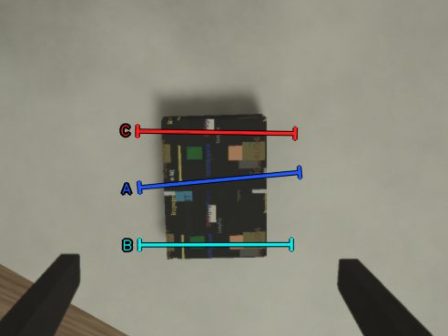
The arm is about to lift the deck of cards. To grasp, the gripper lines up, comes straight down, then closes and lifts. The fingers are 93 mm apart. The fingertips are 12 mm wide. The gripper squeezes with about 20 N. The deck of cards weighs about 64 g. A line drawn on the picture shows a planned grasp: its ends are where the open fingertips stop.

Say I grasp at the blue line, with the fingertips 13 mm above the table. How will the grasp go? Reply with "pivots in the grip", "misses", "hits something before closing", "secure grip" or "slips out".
secure grip
